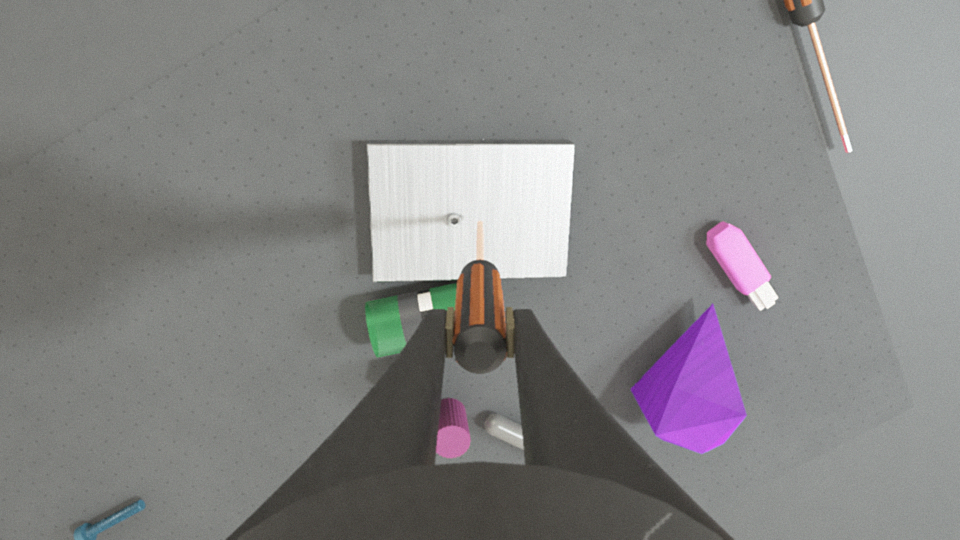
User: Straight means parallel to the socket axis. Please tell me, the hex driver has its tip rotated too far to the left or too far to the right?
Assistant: Too far to the right.

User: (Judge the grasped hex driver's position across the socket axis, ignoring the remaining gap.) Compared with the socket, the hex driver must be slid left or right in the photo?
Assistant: Left

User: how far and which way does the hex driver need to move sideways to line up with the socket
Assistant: 11.1 mm left

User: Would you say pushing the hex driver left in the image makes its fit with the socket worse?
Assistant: No

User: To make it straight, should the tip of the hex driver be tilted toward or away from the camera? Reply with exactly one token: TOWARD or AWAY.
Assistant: TOWARD
